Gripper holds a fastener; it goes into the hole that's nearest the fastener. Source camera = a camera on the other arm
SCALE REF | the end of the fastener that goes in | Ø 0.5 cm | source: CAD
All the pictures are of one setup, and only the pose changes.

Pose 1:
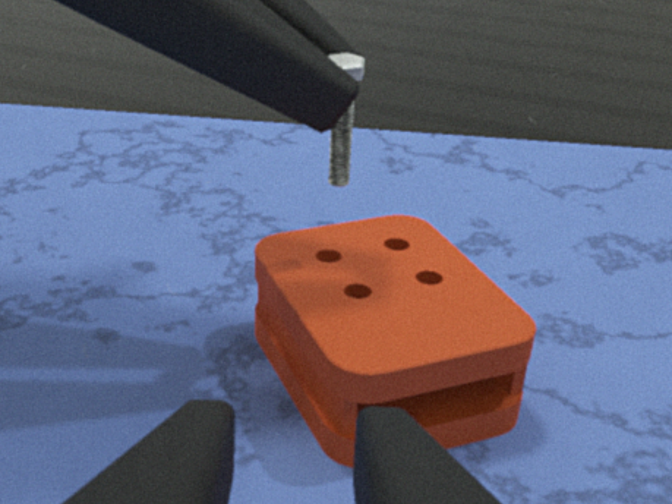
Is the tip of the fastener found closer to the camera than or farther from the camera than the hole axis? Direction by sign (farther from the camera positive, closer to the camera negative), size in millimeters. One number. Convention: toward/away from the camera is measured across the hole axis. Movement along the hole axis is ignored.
-0.2
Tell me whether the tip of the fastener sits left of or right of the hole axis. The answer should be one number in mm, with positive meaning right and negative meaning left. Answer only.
+1.5
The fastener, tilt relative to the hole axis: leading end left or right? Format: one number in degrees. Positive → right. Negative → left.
+0.1
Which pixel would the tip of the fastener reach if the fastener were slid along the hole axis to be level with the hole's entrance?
[334, 256]
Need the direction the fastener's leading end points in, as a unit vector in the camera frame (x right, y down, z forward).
[-0.01, 0.81, 0.58]

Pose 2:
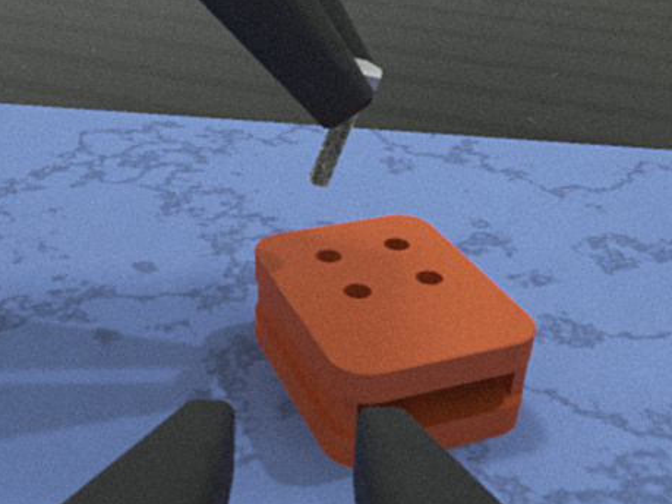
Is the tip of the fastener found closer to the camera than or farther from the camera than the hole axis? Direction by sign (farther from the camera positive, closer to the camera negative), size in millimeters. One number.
-0.5
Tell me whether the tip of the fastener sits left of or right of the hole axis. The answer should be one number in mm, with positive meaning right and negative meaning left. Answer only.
-3.2
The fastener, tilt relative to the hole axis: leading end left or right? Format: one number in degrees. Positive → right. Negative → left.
-18.3
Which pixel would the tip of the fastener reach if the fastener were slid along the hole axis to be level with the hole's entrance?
[315, 256]
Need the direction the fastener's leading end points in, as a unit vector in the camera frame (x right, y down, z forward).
[-0.32, 0.78, 0.54]

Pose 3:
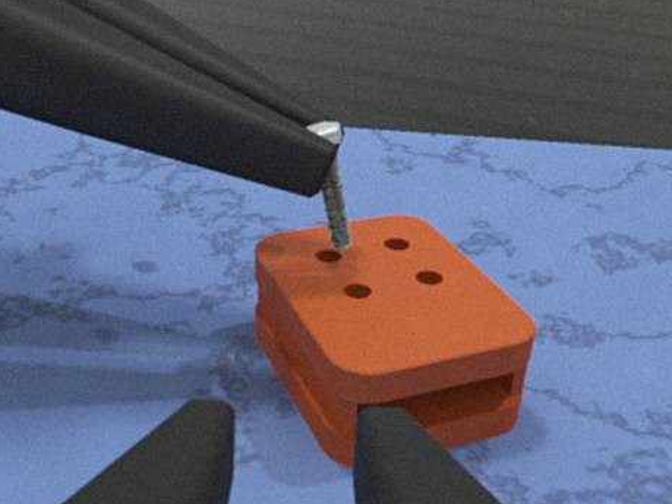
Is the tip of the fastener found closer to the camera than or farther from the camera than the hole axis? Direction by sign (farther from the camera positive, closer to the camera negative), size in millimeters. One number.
-3.2
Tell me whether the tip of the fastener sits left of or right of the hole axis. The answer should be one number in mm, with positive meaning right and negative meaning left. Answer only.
+3.0
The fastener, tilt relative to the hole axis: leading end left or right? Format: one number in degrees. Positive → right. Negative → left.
+12.2
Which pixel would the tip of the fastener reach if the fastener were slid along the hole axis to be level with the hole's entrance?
[340, 263]
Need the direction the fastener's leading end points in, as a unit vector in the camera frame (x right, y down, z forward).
[0.19, 0.88, 0.44]

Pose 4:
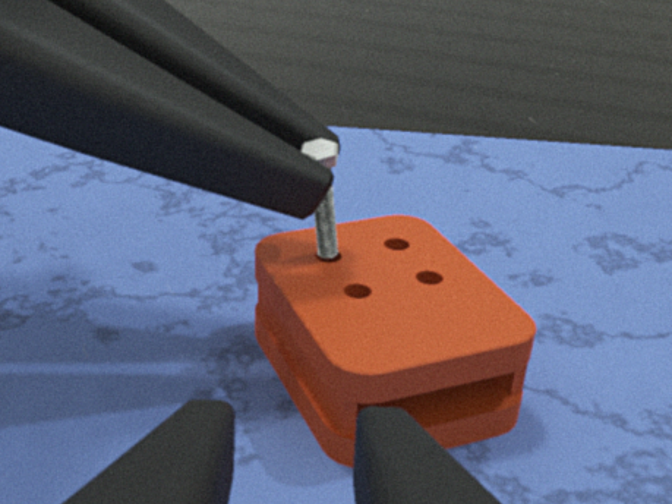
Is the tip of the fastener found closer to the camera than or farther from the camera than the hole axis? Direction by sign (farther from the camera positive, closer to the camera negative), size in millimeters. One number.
+0.3
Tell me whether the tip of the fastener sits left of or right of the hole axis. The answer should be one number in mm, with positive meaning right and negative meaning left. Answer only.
-0.2
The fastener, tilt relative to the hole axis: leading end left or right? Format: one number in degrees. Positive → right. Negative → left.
+6.4
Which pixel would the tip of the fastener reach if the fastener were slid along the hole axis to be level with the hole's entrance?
[327, 255]
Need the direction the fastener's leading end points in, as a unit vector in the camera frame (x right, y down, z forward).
[0.11, 0.76, 0.64]

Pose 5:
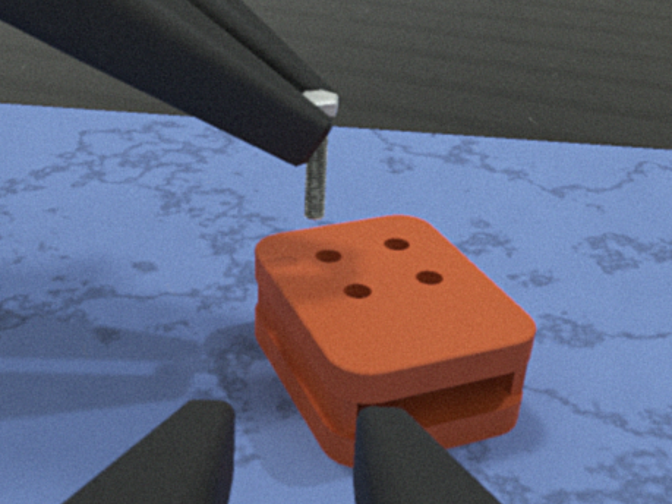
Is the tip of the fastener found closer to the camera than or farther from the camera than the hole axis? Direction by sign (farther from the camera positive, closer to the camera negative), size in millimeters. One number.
-0.7
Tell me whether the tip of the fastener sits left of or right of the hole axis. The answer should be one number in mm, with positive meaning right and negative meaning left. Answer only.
-3.8
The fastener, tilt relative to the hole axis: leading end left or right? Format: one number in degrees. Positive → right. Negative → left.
-0.2
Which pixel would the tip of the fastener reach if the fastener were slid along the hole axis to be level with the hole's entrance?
[312, 256]
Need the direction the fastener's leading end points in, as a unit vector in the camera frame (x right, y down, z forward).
[-0.01, 0.84, 0.54]
